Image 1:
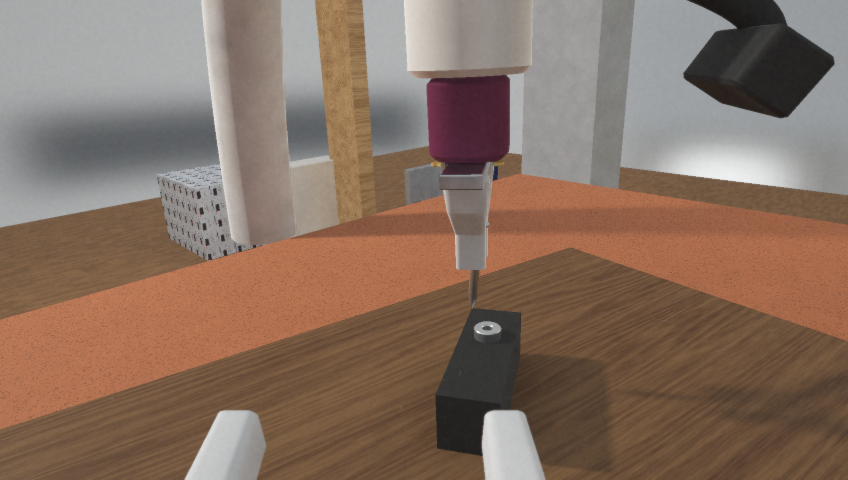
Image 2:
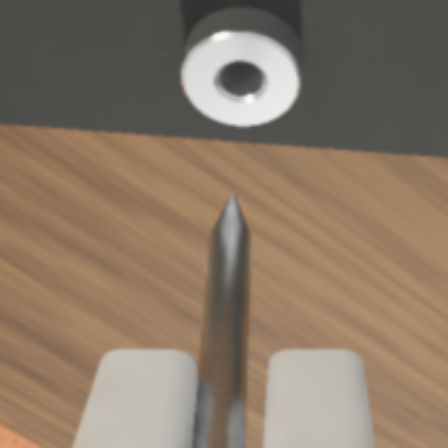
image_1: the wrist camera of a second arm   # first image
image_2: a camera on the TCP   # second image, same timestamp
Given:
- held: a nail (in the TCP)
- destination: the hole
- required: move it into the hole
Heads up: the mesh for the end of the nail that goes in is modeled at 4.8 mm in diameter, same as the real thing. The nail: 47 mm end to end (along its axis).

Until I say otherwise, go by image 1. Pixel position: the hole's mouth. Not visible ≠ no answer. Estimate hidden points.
(487, 327)

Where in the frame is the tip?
(471, 308)

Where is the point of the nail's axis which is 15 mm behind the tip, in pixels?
(473, 282)

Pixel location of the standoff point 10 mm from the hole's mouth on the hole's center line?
(487, 310)

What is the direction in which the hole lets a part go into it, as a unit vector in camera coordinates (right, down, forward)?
[0.03, 0.94, 0.33]

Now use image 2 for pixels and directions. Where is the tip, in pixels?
(232, 197)

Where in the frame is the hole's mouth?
(240, 81)

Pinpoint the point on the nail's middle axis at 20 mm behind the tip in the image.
(225, 329)

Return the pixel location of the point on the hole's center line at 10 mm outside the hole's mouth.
(234, 139)

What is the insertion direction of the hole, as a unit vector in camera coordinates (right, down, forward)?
[0.00, -0.55, 0.84]

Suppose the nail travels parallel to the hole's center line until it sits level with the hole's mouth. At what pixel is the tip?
(239, 134)

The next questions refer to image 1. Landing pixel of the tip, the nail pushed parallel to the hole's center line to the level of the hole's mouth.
(472, 326)

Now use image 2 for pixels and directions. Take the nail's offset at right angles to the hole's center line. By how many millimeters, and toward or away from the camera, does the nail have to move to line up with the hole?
8.1 mm toward the camera.

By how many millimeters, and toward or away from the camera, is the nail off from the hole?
8.1 mm away from the camera.

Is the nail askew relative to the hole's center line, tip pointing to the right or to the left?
Left

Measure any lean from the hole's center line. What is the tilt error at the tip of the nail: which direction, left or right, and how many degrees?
Left, 2.2°

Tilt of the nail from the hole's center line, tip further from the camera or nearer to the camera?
Further

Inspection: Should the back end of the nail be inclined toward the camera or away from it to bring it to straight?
The back end should be inclined 4.8° away from the camera.

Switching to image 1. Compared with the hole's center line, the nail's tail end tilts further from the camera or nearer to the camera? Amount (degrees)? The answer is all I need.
Nearer, 3.1°

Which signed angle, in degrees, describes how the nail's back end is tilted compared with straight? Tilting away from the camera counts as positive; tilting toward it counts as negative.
-3.1°

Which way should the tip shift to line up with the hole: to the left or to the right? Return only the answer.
Right

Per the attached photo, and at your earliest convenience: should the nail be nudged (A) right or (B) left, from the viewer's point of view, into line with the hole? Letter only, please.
A

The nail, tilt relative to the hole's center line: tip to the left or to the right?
Left

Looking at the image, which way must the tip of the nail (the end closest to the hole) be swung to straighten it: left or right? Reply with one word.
right
